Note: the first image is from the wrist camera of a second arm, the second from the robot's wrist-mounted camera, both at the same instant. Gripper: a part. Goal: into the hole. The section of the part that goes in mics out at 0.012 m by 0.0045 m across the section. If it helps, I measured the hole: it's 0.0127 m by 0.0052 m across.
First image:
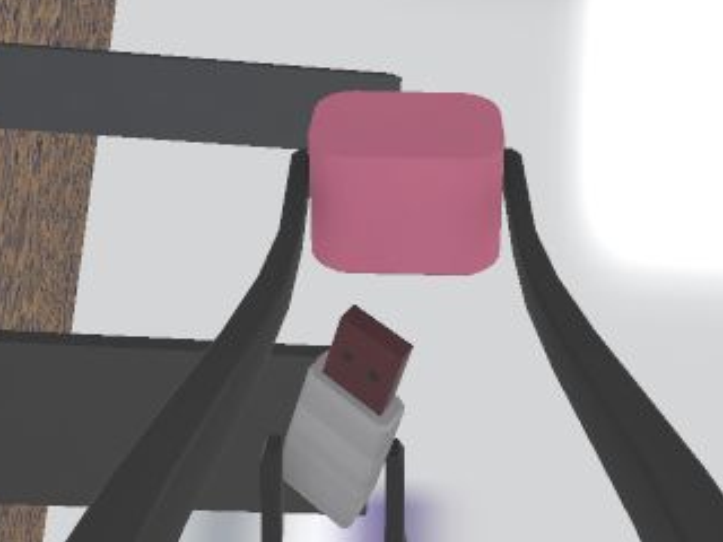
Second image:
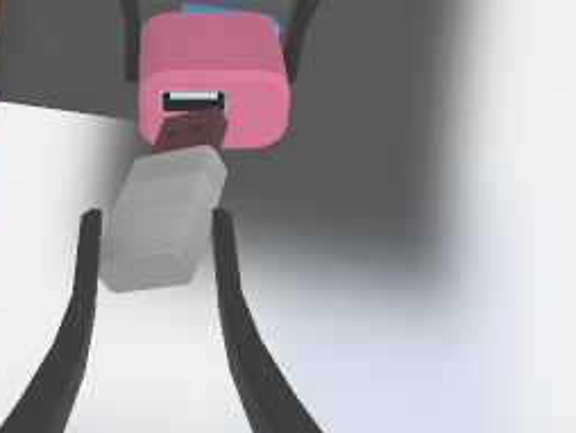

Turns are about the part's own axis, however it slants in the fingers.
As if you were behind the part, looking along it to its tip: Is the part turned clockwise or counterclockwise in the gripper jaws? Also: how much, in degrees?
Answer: Counterclockwise, 28°
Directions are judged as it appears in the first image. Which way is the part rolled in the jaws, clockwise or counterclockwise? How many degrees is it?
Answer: Clockwise, 28°
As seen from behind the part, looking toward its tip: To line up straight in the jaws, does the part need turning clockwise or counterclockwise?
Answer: Clockwise
